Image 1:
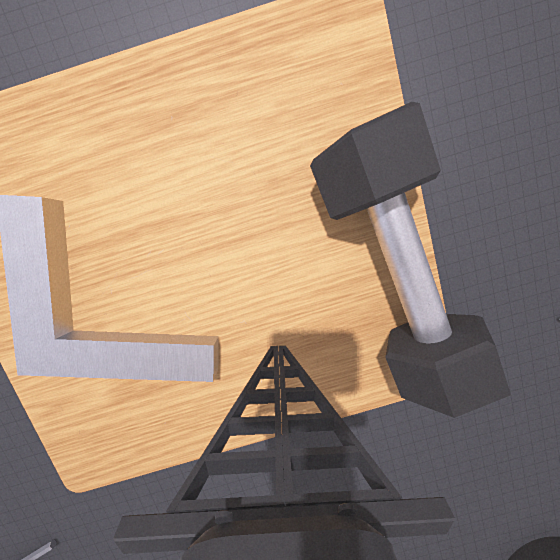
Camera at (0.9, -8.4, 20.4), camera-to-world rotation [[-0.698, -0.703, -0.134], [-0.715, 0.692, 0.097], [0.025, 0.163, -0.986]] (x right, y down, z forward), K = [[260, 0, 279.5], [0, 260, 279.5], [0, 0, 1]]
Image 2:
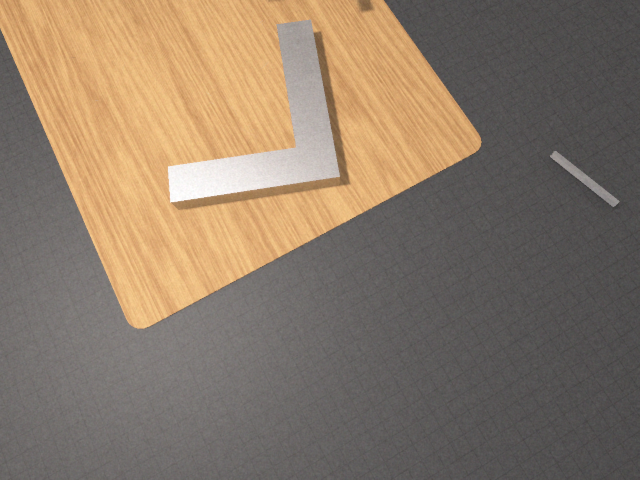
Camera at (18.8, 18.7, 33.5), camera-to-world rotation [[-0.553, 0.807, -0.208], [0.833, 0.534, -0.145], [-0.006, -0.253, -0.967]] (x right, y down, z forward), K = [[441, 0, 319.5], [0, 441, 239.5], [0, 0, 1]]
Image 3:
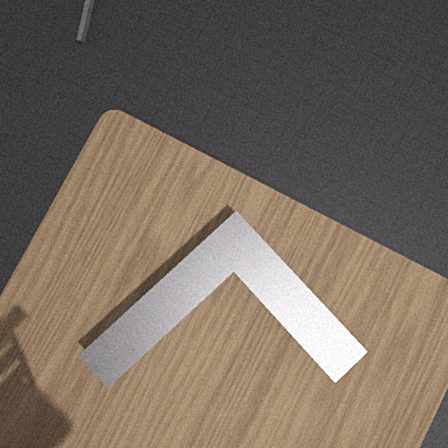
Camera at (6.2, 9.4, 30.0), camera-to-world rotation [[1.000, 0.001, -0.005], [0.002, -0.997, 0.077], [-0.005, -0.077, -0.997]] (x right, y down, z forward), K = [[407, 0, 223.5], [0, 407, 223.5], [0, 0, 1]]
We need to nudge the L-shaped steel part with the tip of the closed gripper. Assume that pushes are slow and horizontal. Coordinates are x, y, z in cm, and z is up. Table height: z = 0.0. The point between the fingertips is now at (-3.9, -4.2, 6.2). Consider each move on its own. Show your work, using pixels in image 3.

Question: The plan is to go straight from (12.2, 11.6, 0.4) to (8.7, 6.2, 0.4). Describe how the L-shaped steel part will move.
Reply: Center of mass: (224, 302)
Path: (308, 225) to (259, 299)
Looking along the push, its line passes 2.0 cm left of the center of mass.
Pushing on the left turns it clockwise.
Answer: It slides, and turns clockwise by about 10° (seen from above).

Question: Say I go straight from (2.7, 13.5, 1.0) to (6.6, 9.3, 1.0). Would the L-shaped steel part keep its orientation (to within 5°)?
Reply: Center of mass: (224, 302)
Path: (176, 197) to (231, 256)
Looking along the push, its line passes 2.5 cm left of the center of mass.
Pushing on the left turns it clockwise.
Answer: No.

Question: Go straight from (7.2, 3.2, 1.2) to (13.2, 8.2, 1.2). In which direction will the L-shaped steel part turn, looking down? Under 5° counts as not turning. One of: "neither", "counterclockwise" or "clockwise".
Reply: Center of mass: (224, 302)
Path: (238, 344) to (325, 272)
Looking along the push, its line passes 2.9 cm right of the center of mass.
Pushing on the right turns it counterclockwise.
Answer: counterclockwise
